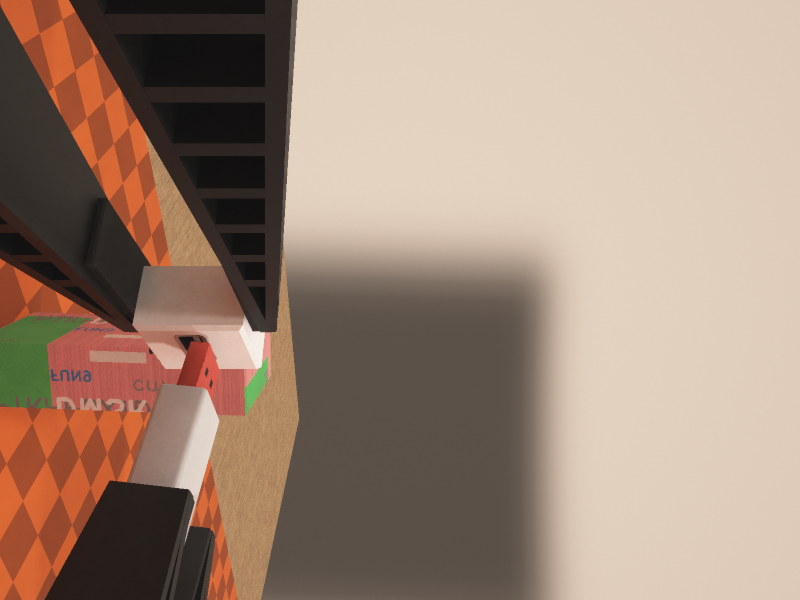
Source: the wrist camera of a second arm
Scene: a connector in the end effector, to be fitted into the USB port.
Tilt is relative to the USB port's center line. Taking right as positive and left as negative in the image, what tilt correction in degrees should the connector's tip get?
-8°
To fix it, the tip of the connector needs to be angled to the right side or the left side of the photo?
It needs to be angled to the left side.
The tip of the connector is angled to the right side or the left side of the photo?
It is angled to the right side.
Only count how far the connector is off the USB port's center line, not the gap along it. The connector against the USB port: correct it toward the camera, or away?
away
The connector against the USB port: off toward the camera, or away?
toward the camera
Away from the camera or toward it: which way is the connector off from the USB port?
toward
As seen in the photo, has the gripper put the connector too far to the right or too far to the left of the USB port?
It has put it too far to the right.
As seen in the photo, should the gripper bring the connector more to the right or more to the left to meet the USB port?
It should bring it more to the left.
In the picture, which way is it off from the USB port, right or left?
right
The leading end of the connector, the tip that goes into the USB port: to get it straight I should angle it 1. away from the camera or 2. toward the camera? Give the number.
2
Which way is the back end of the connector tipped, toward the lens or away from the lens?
Toward the lens
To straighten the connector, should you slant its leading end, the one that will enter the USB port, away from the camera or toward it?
toward
